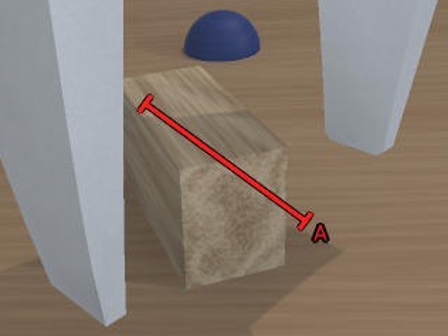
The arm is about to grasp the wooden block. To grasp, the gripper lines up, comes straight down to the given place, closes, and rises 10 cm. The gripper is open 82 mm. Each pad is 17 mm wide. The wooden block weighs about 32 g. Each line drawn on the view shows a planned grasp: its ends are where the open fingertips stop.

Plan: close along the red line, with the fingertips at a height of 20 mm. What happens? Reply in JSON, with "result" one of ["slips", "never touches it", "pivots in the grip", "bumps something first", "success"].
{"result": "success"}
